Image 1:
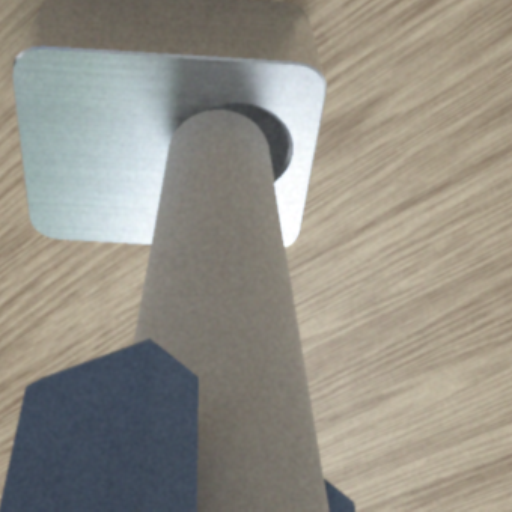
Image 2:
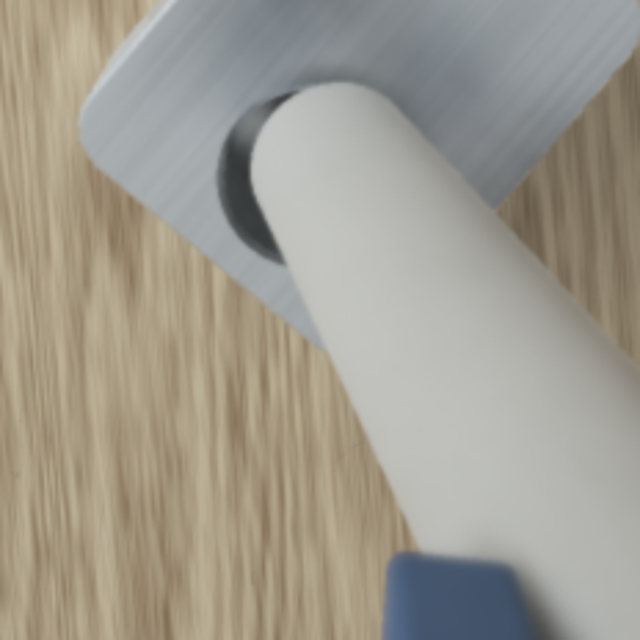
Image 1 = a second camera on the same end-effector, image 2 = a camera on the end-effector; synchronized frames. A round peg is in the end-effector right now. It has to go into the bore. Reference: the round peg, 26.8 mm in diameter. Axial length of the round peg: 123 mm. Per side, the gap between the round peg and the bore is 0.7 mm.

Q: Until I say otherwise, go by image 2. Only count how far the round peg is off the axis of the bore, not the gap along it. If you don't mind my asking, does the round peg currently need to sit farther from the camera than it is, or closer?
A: farther
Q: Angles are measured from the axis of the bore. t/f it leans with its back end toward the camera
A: false
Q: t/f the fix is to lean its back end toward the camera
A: true
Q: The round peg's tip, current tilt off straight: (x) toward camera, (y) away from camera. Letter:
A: x
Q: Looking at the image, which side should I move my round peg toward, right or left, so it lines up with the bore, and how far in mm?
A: Left, 4.2 mm
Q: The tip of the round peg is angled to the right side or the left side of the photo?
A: It is angled to the left side.
